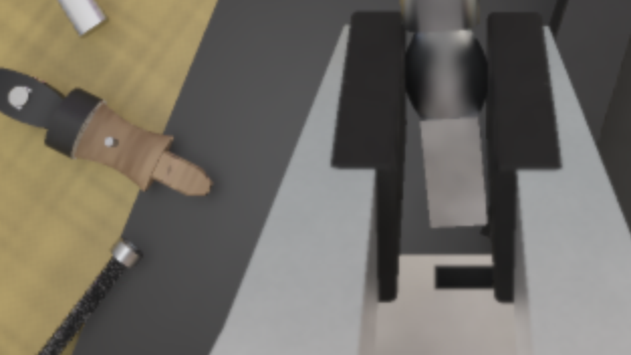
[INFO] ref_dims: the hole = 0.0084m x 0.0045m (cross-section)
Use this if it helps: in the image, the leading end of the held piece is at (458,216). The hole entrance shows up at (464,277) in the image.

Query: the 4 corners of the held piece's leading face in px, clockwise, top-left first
(432,209), (484,206), (485,224), (432,227)
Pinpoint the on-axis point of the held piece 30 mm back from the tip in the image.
(442,37)
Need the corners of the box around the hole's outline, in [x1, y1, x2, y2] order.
[436, 266, 492, 288]
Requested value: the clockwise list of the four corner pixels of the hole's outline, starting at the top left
(436,266), (491,266), (492,288), (436,287)
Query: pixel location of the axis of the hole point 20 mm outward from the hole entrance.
(465,165)
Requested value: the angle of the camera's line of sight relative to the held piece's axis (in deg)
52 degrees
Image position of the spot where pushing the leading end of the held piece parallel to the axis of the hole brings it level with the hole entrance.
(458,284)
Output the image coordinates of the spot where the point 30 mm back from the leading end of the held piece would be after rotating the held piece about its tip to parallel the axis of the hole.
(460,36)
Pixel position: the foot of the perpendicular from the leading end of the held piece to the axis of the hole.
(465,209)
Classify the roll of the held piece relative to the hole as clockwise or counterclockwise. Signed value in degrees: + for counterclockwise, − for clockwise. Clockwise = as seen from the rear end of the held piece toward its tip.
0
